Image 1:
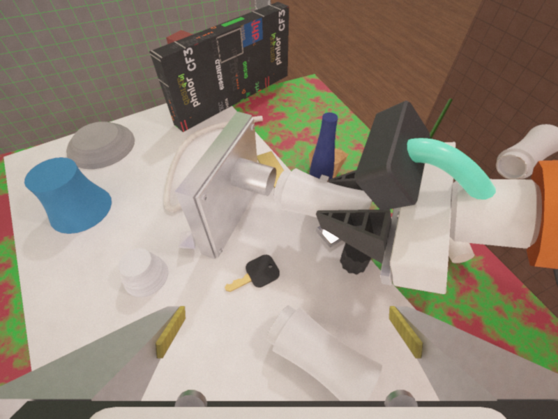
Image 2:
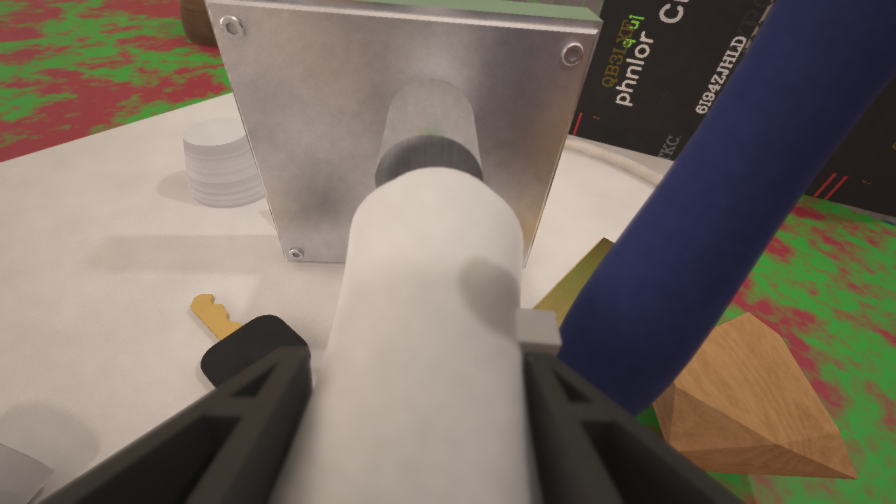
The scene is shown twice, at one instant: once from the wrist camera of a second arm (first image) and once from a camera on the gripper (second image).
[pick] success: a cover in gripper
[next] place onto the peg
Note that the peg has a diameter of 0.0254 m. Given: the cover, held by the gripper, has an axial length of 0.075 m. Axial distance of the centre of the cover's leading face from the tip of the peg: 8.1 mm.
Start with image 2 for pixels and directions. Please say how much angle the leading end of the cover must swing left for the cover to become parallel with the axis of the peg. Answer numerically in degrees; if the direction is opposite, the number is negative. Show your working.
Leading end at (438, 224)
50 mm back along its center line: (415, 456)
If it were straight, that would be at (439, 462)
The difference has a component of 23.8 px left
At about 7.48 px/mm, that's 23.8 / 7.48 = 3.2 mm
Its rear end leans asin(3.2 / 50) = 4° that way, so its leading end points right
So: +4

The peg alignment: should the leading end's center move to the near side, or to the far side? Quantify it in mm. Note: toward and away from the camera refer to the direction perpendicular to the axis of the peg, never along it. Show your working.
Image 2: leading end at (438, 224), peg at (429, 184)
Image 1: leading end at (281, 186), peg at (271, 182)
Let g be the gap along the axis, d the offset away from image 2's camera, and s the offset to the right in image 2
s ≈ 2.3 mm
In image 2 it looks 8.9 mm out along the axis: 0.56 g + 0.83 d - 0.02 s = 8.9
In image 1 it looks 9.3 mm out along the axis: 0.96 g + 0.21 d + 0.16 s = 9.3
Solving: g = 8.1 mm, d = 5.3 mm
So: near side, 5.3 mm

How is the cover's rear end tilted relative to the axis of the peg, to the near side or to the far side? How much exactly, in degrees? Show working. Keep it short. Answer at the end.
Leading end at (438, 224)
50 mm back along its center line: (415, 456)
If it were straight, that would be at (439, 462)
The difference has a component of 4.7 px to the near side
At about 2.51 px/mm, that's 4.7 / 2.51 = 1.9 mm
Its rear end leans asin(1.9 / 50) = 2° that way, so its leading end points to the far side
So: near side, 2°

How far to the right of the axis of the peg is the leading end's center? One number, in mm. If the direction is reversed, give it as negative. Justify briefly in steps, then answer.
Leading end at (438, 224), peg at (429, 184)
Gap along the axis ≈ 8.1 mm
Pushed straight on, it lands at (438, 203)
Its miss has a component of 9.8 px right
Scale that way ≈ 4.17 px/mm
Offset = 9.8 / 4.17 = 2.4 mm
So: +2.4

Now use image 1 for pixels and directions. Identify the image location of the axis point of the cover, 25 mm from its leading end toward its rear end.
(308, 195)

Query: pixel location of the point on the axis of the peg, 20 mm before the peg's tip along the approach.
(293, 188)

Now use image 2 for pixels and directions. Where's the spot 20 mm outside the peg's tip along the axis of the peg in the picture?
(427, 242)

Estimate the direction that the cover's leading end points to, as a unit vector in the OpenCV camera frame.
[0.04, -0.67, 0.74]

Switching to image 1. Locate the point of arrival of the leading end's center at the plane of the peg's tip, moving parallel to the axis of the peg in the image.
(272, 183)
